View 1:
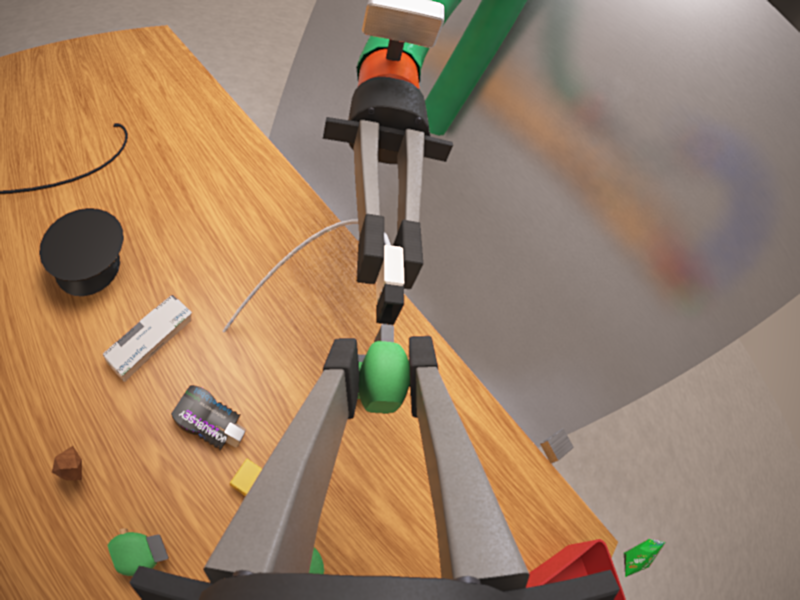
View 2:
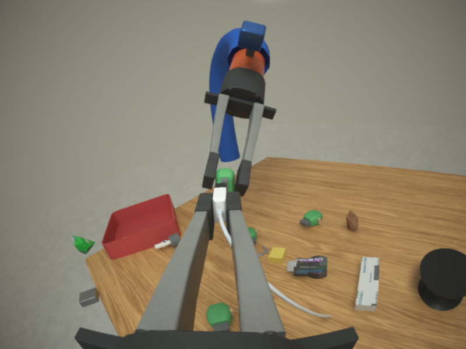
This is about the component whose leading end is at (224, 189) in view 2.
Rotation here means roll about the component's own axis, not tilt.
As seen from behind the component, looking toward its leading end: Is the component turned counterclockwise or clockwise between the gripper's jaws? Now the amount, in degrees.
16° clockwise
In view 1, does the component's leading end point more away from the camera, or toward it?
away
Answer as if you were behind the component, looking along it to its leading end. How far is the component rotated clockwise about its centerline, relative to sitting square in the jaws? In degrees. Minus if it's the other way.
16
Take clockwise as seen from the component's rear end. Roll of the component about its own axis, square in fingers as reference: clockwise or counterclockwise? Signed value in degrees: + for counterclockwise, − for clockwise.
-16
